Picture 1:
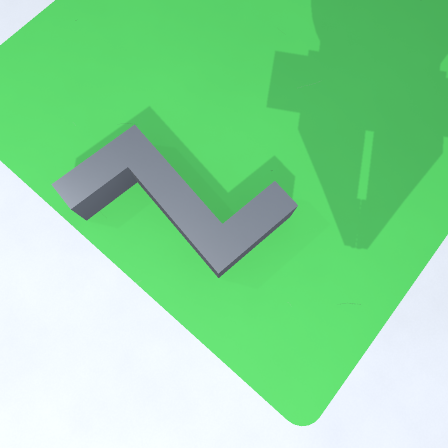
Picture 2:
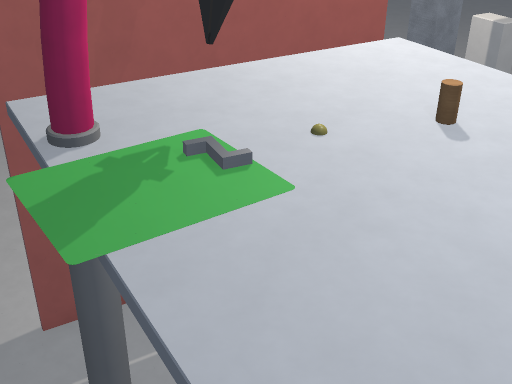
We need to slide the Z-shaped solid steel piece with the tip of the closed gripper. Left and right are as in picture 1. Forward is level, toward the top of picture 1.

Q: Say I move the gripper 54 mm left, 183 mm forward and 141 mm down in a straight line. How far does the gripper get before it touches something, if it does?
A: About 196 mm
